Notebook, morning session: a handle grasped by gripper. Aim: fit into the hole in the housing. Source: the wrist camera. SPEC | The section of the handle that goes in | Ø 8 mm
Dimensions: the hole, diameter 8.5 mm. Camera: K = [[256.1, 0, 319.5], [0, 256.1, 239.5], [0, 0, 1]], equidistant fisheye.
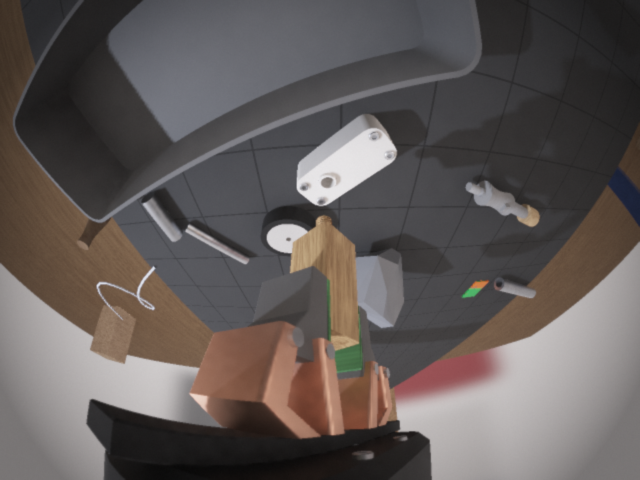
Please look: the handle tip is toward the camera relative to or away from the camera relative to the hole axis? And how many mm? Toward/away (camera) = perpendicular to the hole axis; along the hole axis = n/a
away, 1.7 mm

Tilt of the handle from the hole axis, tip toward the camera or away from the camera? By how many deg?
away, 5°

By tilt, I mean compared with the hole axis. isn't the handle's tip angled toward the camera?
no
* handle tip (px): (324, 221)
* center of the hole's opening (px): (327, 182)
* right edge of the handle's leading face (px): (331, 220)
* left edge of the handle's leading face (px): (316, 221)
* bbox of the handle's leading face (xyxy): [316, 215, 331, 226]
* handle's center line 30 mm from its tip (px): (323, 266)
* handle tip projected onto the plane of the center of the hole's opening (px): (322, 185)
